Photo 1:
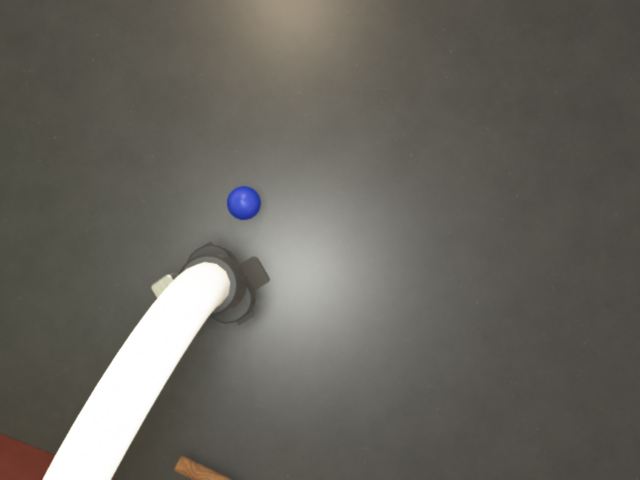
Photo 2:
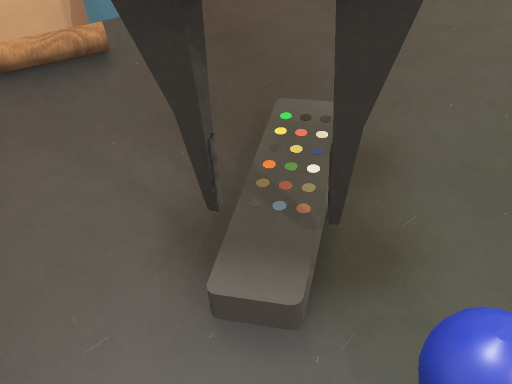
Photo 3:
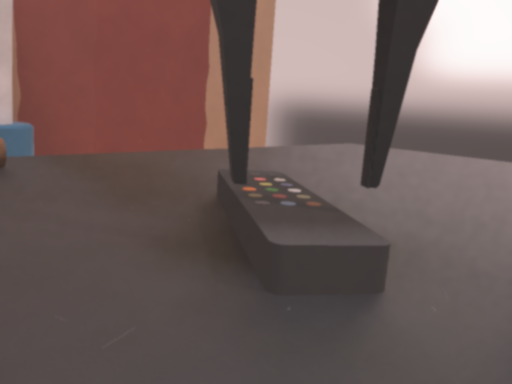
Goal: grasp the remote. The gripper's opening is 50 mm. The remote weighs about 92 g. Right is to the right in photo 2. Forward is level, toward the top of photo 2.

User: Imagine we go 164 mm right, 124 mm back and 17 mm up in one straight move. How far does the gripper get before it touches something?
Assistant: About 115 mm
